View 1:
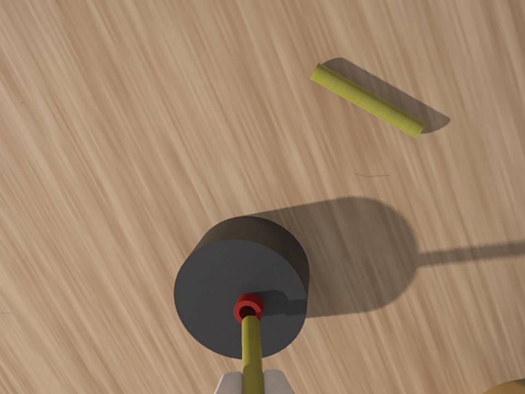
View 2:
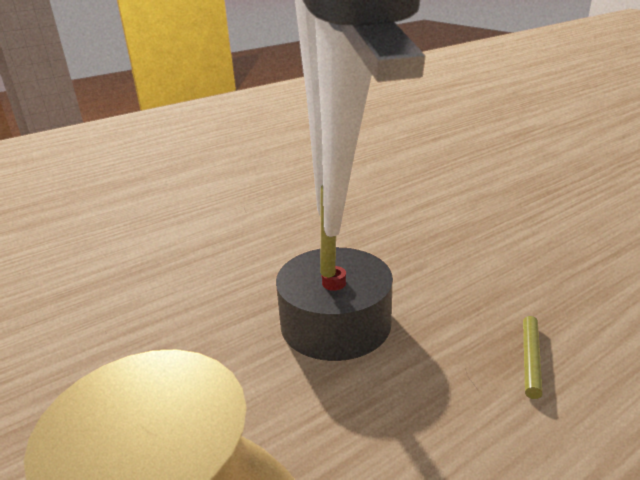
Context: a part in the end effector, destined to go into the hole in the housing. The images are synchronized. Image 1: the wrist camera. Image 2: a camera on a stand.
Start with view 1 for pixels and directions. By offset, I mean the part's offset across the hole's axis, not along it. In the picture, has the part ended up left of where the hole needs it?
No
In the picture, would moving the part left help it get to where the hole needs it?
Yes
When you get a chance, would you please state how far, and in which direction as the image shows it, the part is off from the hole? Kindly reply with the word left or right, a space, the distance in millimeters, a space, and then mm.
right 2.3 mm
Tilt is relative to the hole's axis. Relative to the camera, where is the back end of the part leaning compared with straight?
Toward the camera
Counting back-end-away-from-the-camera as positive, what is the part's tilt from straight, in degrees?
-3 degrees
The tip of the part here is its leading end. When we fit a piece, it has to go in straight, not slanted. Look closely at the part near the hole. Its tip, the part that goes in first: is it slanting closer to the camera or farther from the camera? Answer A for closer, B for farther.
B
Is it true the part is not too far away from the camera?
No
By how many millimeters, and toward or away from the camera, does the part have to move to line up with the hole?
2.5 mm toward the camera.
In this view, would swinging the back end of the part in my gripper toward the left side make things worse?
No
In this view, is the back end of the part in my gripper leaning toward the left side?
No
